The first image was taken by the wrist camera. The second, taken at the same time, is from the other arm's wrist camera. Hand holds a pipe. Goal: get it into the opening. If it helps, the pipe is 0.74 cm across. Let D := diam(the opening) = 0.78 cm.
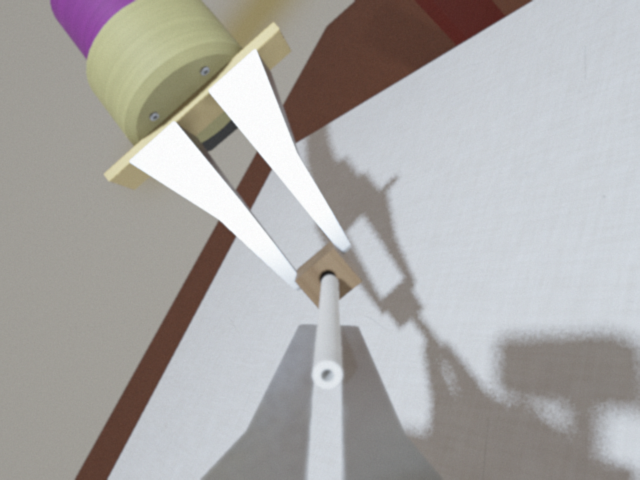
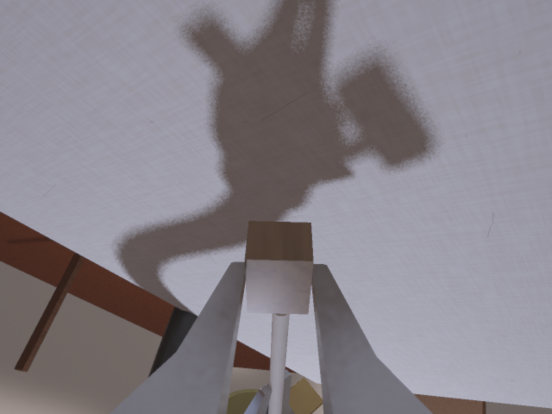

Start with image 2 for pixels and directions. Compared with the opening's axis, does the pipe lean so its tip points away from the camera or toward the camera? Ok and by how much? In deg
1° away
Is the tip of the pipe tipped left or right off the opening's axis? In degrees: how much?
1° right
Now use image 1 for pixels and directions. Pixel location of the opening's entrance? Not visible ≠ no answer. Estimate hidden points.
[327, 278]
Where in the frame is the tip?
[329, 283]
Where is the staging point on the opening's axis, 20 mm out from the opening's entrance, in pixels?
[328, 288]
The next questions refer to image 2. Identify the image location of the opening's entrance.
[280, 295]
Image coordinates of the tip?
[281, 309]
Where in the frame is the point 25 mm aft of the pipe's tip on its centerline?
[279, 343]
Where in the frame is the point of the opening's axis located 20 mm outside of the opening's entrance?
[279, 325]
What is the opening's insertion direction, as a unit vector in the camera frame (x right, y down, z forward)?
[0.03, -0.76, -0.64]
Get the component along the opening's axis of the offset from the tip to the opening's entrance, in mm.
9
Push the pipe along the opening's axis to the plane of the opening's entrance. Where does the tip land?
[281, 294]
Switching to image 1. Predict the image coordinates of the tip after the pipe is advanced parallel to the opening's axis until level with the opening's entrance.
[329, 278]
